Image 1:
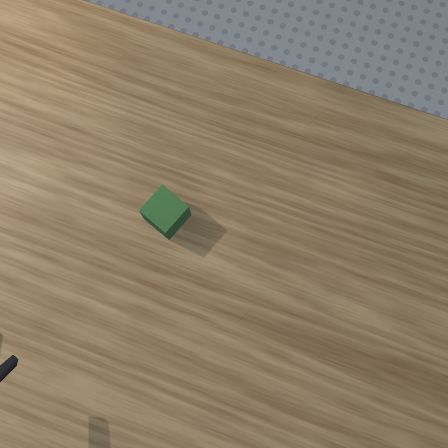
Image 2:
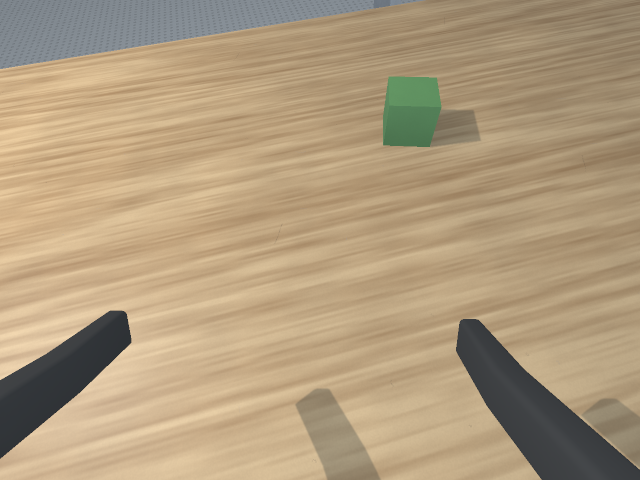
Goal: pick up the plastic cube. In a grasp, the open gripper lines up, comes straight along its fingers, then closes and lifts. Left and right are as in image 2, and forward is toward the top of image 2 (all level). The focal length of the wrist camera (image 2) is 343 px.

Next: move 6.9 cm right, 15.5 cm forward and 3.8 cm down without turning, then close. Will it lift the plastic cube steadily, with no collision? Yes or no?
No
